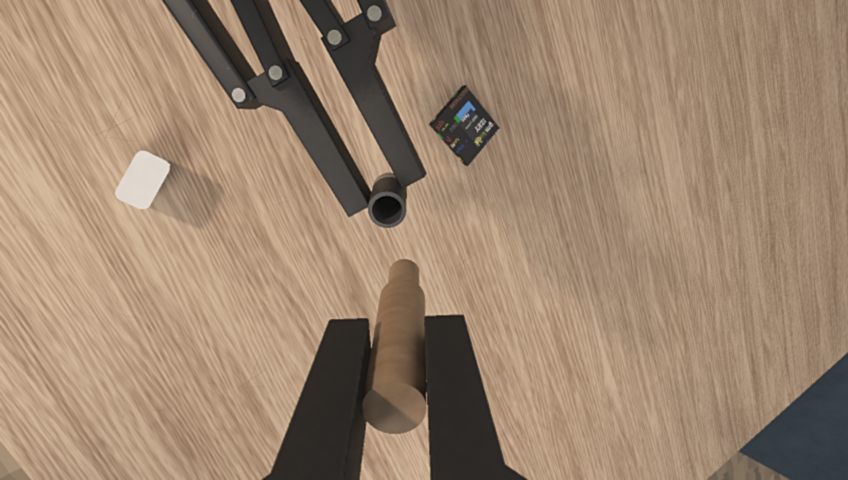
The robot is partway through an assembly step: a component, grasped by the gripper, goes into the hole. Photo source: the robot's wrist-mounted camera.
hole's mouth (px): (387, 210)
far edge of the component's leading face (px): (403, 285)
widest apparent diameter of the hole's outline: 31 px
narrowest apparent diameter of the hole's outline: 28 px
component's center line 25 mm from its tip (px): (401, 313)
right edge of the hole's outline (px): (402, 211)
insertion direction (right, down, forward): [-0.02, -0.39, 0.92]
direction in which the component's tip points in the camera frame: [0.00, -0.37, 0.93]
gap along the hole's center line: 26.4 mm
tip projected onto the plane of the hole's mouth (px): (405, 238)
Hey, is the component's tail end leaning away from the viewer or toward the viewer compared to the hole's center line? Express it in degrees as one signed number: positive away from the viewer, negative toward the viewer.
-1
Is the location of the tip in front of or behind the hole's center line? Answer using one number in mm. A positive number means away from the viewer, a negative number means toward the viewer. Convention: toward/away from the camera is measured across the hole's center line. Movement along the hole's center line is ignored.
9.8
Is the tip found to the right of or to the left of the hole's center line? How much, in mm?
7.0 mm right
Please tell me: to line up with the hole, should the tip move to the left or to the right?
left
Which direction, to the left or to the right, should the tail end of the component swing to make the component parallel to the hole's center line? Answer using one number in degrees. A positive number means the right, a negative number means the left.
1
